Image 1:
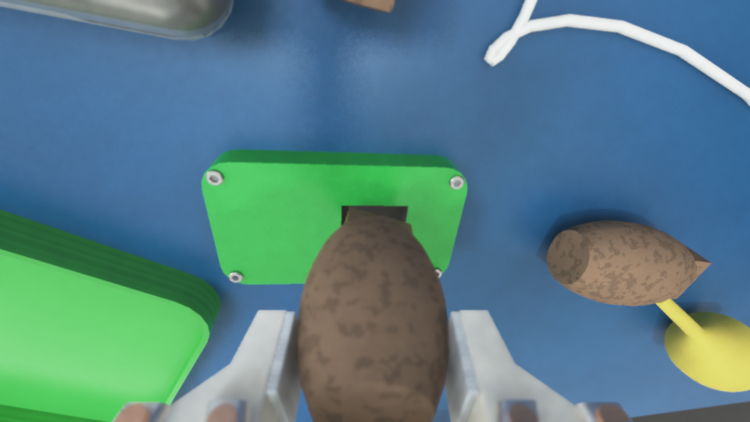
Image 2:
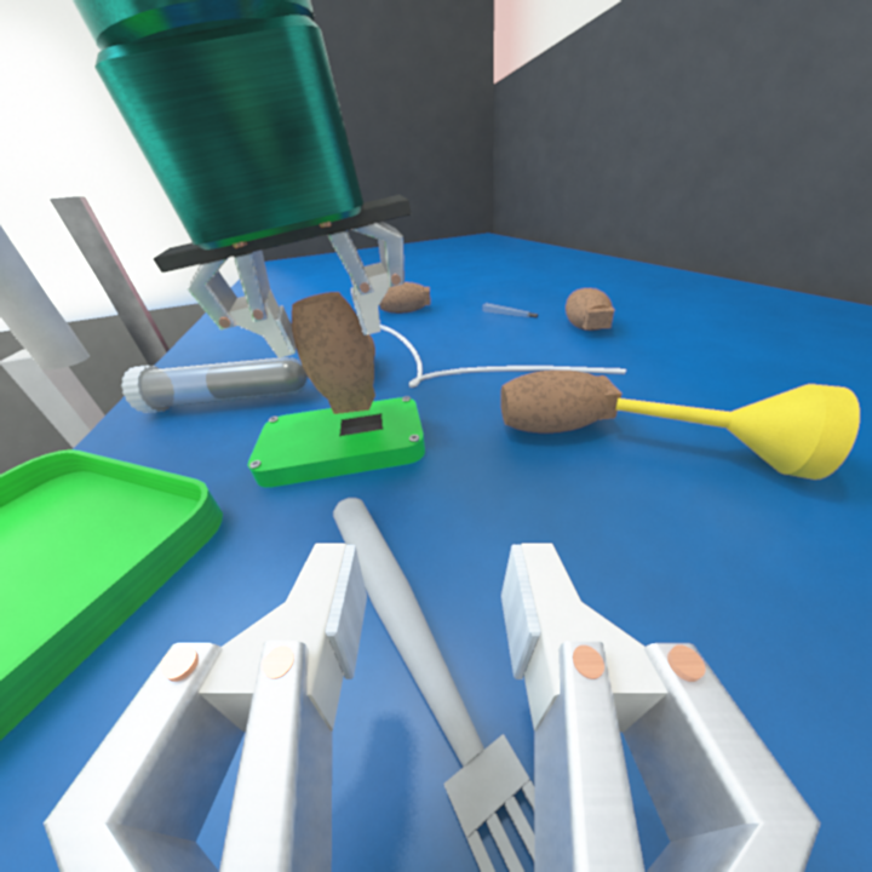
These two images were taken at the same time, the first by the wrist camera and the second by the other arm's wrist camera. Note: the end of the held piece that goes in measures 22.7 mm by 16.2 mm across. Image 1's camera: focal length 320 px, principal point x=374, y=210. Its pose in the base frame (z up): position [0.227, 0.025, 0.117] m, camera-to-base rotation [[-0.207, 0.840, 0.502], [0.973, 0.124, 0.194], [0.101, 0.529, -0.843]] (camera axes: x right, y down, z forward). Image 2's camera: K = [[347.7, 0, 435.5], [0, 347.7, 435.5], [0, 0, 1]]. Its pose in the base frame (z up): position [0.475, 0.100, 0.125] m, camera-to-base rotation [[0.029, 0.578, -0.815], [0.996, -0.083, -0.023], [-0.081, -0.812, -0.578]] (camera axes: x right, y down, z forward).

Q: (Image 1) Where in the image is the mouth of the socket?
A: x=373, y=226
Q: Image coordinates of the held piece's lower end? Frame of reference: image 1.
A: x=373, y=232
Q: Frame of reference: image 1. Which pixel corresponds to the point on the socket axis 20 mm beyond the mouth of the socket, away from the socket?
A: x=379, y=259
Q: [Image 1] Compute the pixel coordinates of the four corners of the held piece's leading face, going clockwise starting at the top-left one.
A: x=351, y=206, x=409, y=223, x=394, y=255, x=339, y=241
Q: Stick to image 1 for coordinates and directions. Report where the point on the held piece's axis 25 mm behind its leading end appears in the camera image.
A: x=373, y=280
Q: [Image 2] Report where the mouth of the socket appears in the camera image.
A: x=361, y=424
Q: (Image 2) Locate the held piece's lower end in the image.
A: x=355, y=405
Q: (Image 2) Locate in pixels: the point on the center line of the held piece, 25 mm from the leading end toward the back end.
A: x=341, y=367
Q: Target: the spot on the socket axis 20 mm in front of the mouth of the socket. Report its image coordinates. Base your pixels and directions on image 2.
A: x=354, y=395
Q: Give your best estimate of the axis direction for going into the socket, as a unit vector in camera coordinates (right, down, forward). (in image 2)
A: [0.08, 0.81, 0.58]
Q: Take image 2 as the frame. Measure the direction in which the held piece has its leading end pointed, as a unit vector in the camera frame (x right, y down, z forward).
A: [0.18, 0.80, 0.57]
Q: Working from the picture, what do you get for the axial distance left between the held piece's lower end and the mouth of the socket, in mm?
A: 10.8
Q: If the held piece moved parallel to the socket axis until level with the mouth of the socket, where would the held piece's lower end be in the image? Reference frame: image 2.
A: x=359, y=420
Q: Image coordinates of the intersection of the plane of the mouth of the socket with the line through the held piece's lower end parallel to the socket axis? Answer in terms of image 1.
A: x=370, y=216
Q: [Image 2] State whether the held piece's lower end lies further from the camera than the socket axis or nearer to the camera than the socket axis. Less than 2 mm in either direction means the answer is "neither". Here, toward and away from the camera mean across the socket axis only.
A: further
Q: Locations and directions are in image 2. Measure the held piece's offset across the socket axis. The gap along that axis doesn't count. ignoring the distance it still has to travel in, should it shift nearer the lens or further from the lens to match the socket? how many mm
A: nearer the lens, 5.0 mm
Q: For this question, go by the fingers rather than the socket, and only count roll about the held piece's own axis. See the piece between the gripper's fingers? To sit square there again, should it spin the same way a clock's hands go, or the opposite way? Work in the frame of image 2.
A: It should spin the opposite way to a clock's hands, by 18°.
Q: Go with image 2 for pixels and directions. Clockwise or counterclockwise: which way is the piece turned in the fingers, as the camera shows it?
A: clockwise
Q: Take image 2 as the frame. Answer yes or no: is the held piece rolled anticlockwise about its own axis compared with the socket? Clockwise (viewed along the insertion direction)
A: no
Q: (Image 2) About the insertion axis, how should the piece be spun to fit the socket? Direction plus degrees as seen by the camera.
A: CCW 14°
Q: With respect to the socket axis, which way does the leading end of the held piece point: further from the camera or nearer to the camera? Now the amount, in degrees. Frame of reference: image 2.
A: 2 deg nearer
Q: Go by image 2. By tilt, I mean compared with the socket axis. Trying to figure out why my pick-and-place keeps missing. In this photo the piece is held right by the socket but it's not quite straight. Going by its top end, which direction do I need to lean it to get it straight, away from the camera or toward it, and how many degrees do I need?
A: Toward the camera, 2°
